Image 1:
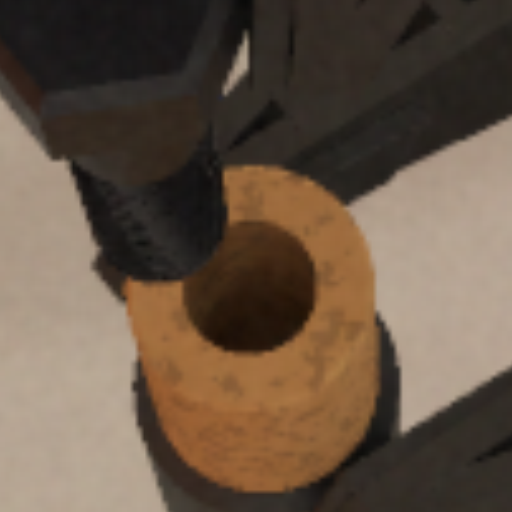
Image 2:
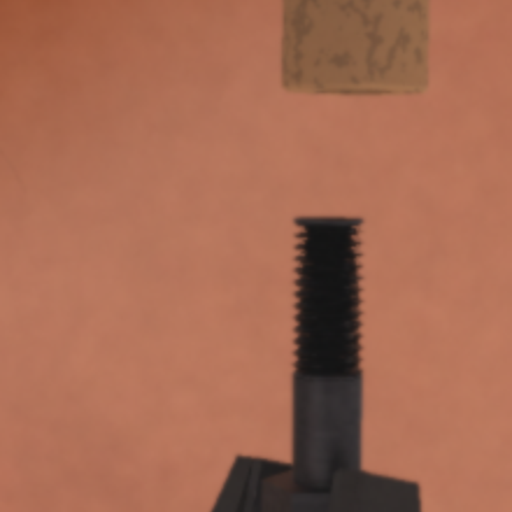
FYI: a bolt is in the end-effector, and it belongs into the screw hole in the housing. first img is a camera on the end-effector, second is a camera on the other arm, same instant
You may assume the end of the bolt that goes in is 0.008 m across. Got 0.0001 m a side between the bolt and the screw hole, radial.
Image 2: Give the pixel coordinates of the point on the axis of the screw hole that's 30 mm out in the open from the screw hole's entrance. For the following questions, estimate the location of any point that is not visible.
(352, 376)

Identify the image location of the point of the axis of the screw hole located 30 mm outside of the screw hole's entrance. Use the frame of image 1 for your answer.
(219, 110)

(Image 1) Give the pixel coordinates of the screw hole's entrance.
(249, 287)

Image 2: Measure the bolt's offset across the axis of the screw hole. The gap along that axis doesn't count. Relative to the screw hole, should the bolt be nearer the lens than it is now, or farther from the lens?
Nearer

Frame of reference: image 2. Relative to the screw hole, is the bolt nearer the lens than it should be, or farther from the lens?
Farther

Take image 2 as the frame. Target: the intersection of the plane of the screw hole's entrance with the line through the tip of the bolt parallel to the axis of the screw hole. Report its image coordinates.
(329, 93)

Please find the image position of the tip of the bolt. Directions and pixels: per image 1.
(159, 218)

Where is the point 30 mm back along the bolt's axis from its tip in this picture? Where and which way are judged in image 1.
(107, 10)

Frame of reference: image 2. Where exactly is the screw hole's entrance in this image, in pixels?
(355, 91)

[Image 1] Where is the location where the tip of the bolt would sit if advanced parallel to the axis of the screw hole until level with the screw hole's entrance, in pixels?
(176, 288)

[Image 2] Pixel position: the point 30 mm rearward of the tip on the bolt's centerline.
(326, 489)

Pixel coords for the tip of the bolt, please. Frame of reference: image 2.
(328, 217)

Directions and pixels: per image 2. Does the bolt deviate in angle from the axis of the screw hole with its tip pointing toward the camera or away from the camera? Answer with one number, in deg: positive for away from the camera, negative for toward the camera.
0.0

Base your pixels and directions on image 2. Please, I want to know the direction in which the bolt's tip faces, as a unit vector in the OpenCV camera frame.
[0.01, -0.99, -0.14]

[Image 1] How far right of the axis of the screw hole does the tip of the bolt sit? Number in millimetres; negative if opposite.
-4.3

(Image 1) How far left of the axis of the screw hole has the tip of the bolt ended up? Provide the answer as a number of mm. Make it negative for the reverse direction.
4.3
